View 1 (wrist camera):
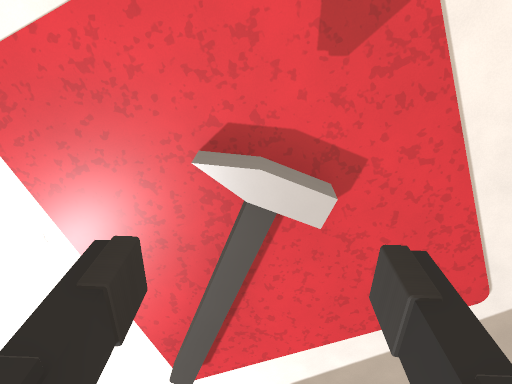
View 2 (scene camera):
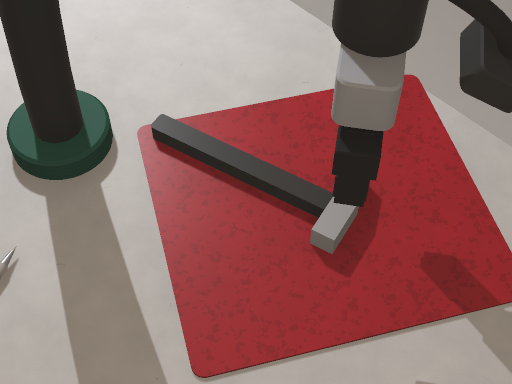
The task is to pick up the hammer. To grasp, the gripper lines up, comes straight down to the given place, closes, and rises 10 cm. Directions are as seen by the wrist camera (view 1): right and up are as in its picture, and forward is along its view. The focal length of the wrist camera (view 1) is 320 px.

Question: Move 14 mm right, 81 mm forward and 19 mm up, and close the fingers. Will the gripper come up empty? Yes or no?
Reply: No
